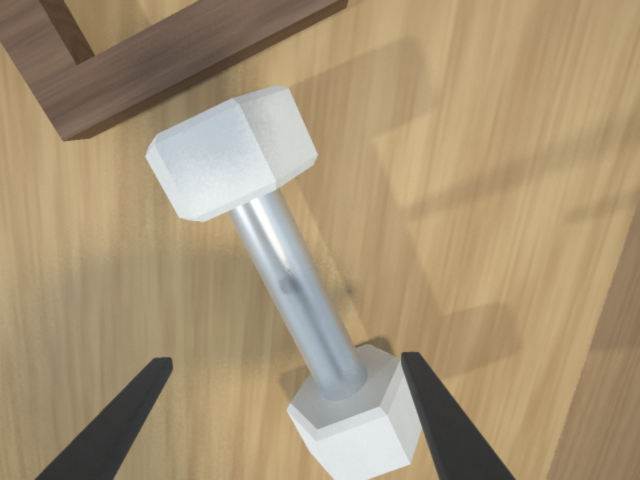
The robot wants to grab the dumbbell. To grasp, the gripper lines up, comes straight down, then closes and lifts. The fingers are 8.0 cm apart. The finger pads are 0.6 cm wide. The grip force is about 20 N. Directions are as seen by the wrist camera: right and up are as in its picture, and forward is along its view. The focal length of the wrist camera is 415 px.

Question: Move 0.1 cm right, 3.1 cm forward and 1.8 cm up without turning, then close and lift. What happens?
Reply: It slips out of the fingers as they lift.
